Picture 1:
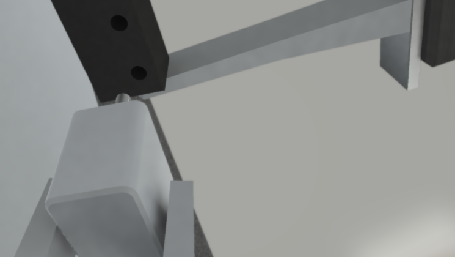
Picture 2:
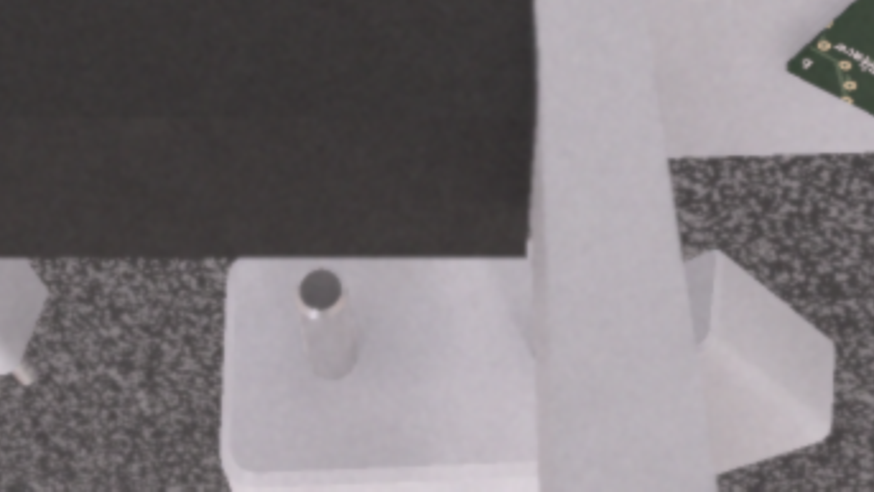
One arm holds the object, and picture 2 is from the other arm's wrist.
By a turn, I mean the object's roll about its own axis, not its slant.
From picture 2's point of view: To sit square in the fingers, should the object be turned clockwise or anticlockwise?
Anticlockwise
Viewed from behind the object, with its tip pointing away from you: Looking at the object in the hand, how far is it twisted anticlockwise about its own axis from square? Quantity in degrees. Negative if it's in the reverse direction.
12.5
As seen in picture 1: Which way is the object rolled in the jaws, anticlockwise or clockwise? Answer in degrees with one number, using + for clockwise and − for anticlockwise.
-12.5
